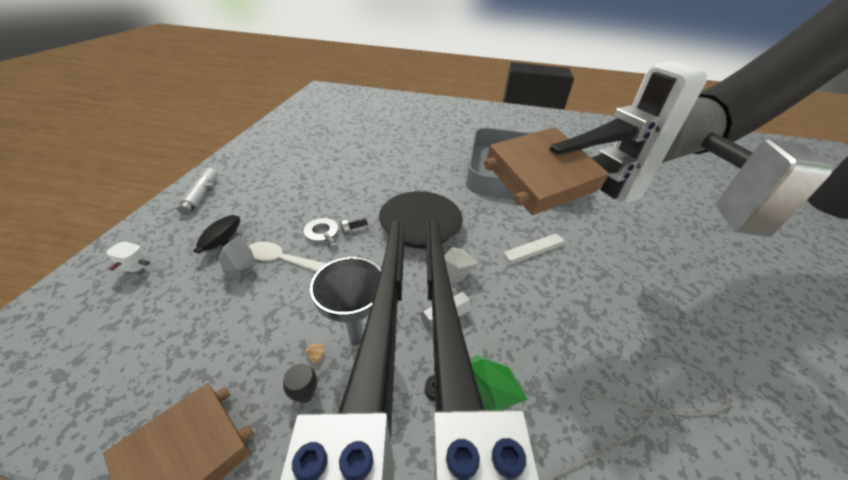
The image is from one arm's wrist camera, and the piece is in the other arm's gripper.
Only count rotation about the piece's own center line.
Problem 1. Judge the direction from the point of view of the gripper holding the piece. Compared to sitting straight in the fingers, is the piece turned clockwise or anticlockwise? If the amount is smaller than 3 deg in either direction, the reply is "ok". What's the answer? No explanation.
Anticlockwise
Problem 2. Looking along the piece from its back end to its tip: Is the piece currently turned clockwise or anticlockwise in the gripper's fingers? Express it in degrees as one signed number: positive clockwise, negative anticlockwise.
-10.5
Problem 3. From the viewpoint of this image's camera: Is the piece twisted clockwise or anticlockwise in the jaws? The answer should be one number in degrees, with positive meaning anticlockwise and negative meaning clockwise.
-10.5
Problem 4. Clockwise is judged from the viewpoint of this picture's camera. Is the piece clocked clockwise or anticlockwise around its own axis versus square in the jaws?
Clockwise
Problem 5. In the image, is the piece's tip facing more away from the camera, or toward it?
Toward
